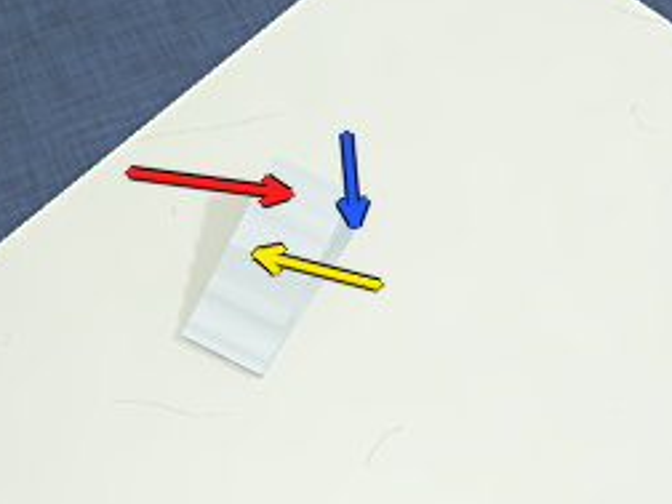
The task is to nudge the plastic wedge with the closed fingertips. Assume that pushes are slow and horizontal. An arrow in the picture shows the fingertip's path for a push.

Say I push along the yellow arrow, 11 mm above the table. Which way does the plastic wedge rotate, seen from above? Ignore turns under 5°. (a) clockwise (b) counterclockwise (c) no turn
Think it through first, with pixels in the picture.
The push goes from (377, 285) to (257, 254).
In the picture, it goes mostly left.
The center of mass is at (281, 252). Projected to the push's height, it's at (281, 246).
The push's line passes below the center of mass.
Pushing left, below the center of mass, turns it clockwise.
Answer: a
